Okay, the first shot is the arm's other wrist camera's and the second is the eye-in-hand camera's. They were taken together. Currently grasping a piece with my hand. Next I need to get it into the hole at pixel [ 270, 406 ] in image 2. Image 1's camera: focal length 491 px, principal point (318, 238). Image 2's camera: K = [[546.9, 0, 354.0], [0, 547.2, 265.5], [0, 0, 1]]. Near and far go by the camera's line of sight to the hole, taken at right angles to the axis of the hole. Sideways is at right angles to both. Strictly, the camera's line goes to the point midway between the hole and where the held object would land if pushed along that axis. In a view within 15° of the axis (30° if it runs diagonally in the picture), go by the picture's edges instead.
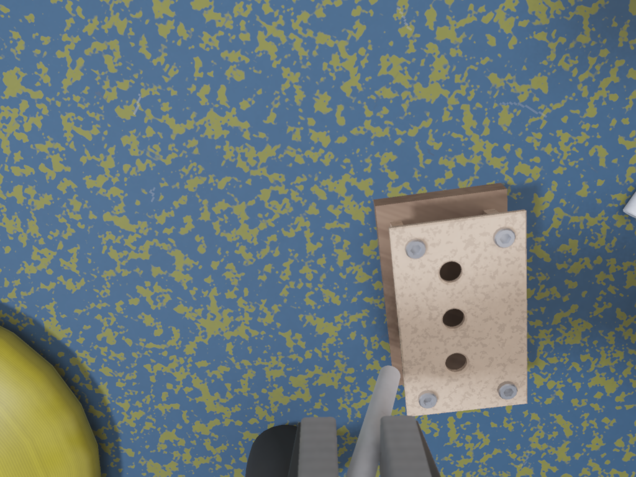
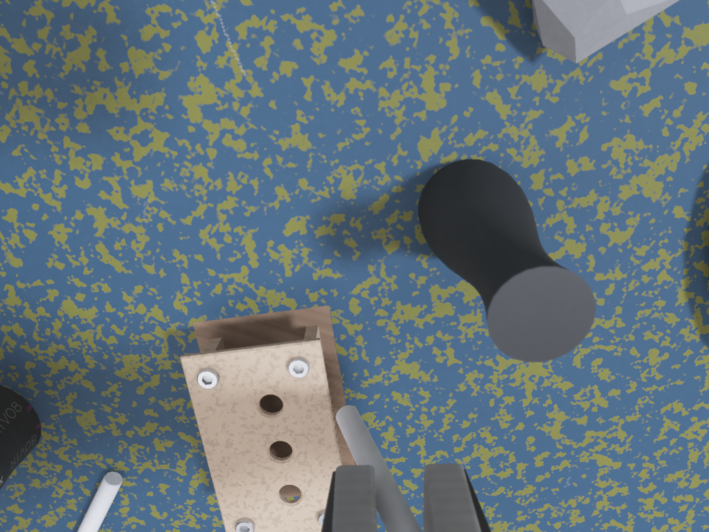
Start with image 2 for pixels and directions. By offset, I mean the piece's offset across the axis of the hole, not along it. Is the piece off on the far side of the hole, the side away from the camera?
No
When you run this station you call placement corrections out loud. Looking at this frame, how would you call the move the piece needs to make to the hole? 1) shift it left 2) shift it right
1
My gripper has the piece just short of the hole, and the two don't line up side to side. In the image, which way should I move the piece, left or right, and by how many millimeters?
Left, 17 mm
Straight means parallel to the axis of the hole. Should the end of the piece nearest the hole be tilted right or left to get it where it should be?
right
